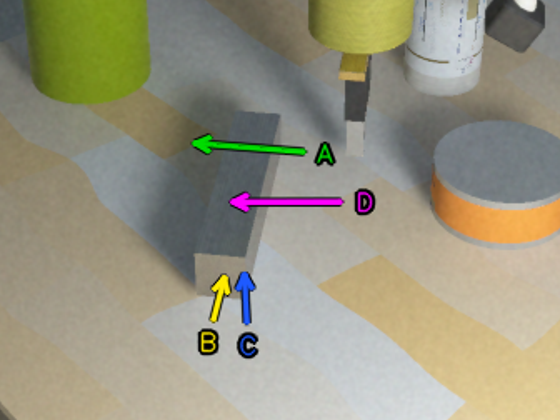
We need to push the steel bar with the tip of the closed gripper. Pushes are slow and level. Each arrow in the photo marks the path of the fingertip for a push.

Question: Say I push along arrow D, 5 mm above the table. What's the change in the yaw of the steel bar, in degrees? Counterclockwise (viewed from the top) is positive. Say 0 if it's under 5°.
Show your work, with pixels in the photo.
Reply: The push goes from (340, 201) to (233, 202).
In the photo, it goes mostly left.
The center of mass is at (240, 200). Projected to the push's height, it's at (240, 214).
The push's line passes above the center of mass.
Pushing left, above the center of mass, turns it counterclockwise.
Answer: 9
